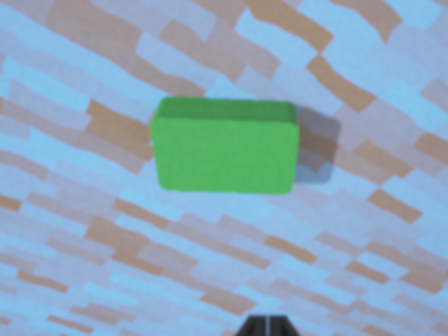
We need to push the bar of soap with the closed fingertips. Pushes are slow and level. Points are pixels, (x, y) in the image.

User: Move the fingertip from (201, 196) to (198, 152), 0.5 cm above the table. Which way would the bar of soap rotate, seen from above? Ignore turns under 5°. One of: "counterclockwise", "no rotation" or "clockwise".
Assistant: clockwise
